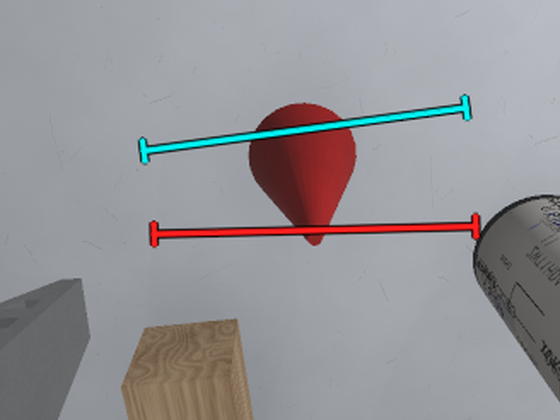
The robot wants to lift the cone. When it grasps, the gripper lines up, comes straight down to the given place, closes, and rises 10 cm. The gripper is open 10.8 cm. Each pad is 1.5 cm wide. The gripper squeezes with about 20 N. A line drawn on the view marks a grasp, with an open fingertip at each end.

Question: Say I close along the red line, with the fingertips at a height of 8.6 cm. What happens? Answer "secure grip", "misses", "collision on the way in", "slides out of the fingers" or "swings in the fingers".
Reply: secure grip
